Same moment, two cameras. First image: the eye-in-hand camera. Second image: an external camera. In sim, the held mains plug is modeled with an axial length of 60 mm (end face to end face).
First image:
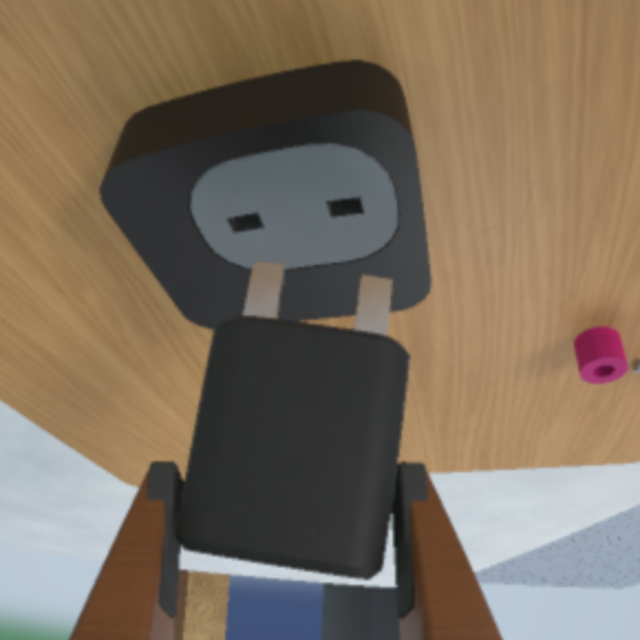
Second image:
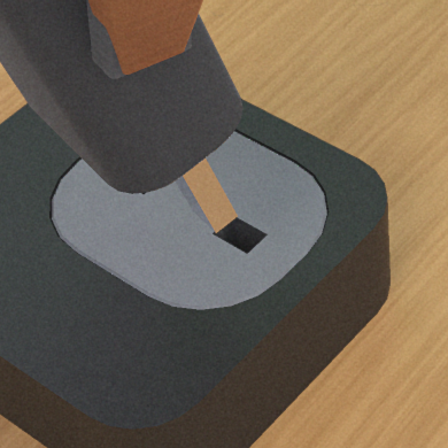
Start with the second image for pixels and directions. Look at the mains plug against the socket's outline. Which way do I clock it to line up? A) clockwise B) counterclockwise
B

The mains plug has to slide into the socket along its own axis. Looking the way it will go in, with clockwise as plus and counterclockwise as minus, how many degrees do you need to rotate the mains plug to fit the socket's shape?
-15°
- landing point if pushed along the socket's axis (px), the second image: (189, 238)
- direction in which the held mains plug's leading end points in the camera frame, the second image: [0.28, 0.59, 0.76]
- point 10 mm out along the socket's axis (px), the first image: (292, 247)

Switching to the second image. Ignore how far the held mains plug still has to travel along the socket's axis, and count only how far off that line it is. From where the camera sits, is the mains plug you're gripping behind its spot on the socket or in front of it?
In front

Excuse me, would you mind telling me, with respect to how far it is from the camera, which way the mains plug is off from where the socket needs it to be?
Too near the camera
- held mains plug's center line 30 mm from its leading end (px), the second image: (92, 35)

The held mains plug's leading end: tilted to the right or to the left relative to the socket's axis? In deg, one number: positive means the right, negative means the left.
14

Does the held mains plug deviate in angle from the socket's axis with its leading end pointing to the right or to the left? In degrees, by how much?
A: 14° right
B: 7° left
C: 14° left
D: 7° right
A
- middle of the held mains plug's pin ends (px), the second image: (177, 179)
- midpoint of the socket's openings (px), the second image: (187, 204)
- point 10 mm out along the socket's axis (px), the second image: (179, 160)
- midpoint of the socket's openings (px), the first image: (294, 214)
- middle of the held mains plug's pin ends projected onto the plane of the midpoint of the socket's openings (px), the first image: (323, 228)
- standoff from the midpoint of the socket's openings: 1.31 cm
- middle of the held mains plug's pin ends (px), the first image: (323, 271)
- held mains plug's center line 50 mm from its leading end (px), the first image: (285, 514)
